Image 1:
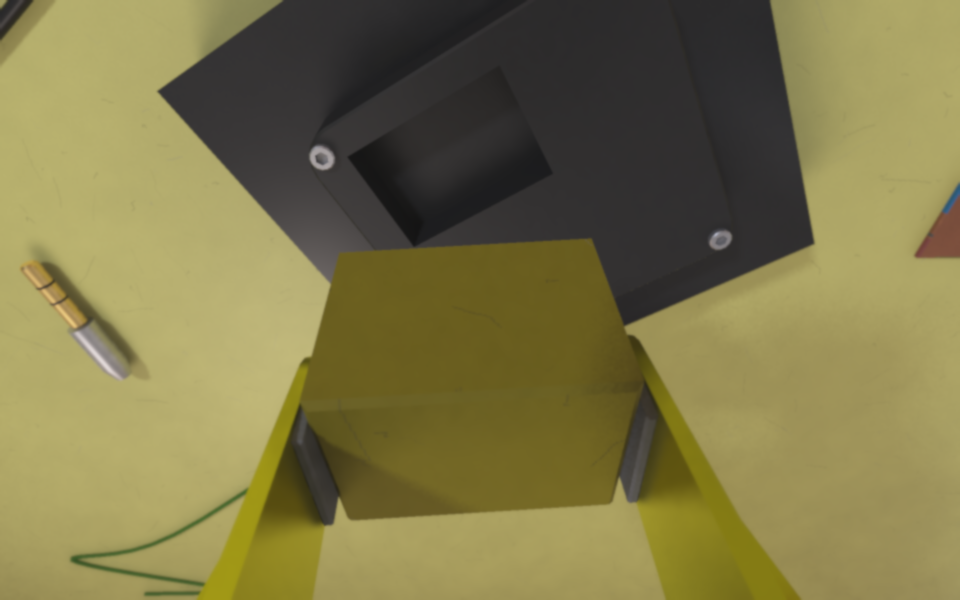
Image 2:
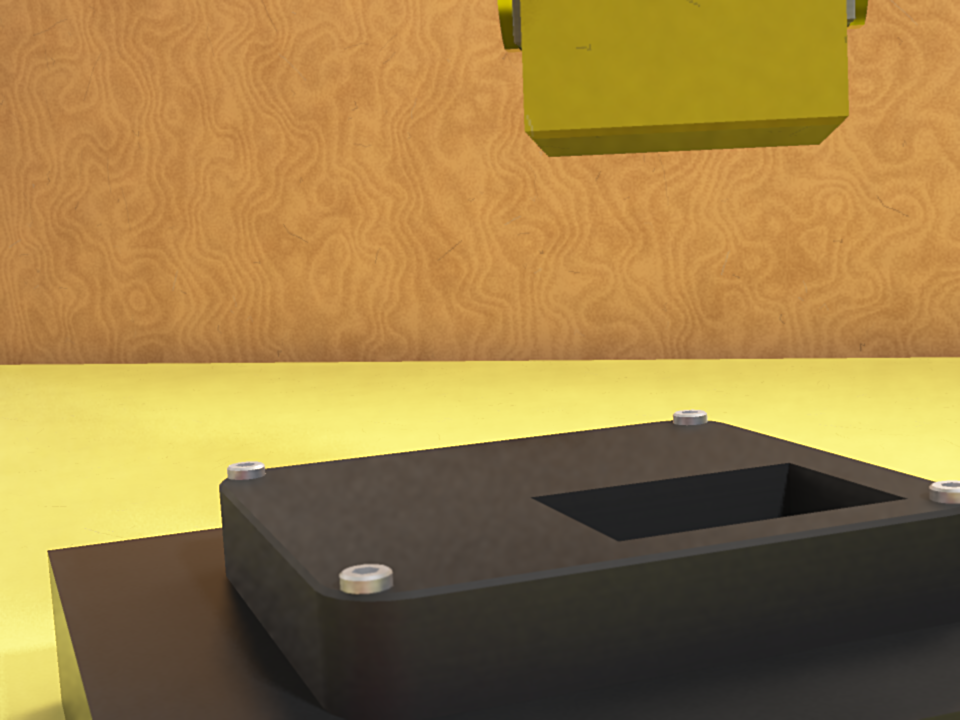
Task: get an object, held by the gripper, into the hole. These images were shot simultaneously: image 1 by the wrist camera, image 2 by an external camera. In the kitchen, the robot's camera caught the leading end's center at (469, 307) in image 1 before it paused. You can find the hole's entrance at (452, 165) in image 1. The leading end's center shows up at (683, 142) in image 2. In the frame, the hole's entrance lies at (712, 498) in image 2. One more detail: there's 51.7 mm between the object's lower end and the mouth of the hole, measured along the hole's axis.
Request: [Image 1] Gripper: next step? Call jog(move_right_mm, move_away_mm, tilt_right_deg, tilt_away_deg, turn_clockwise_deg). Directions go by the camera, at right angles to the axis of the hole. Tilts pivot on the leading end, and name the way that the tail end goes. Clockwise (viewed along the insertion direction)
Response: jog(-2.1, -8.5, 1, -5, -27)
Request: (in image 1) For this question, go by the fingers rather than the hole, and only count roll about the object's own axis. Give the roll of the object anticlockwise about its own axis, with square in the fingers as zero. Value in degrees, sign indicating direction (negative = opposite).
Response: 0
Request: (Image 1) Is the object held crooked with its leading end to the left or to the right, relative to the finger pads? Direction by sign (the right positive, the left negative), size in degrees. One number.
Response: +1
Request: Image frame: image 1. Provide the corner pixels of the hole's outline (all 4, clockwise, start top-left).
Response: (346, 156), (499, 65), (553, 173), (413, 247)
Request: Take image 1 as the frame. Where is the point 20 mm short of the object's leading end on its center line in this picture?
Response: (473, 387)
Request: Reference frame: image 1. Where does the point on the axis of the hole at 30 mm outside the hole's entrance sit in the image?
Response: (454, 217)
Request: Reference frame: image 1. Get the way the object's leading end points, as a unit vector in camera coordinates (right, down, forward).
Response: [-0.05, -0.65, 0.76]
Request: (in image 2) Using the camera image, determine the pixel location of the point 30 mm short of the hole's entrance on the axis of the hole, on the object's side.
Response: (704, 292)
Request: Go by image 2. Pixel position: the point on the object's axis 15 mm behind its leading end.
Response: (680, 39)
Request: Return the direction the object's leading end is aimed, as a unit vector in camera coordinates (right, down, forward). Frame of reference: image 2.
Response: [0.03, 1.00, 0.04]
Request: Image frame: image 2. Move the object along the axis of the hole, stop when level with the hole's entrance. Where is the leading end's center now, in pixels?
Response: (697, 486)
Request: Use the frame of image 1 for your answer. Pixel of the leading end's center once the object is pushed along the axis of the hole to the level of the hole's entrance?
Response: (461, 194)
